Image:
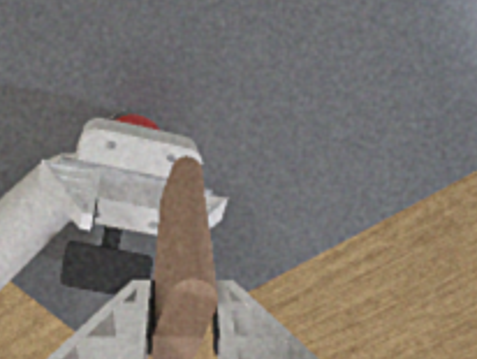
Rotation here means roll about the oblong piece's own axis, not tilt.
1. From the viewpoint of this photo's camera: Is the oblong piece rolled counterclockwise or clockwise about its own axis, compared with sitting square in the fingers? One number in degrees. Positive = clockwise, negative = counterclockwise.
+18.2

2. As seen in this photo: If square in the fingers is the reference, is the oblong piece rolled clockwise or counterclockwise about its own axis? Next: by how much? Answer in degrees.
18.2° clockwise

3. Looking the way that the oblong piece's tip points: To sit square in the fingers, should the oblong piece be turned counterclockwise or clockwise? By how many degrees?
18.2° counterclockwise

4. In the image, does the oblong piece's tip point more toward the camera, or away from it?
away
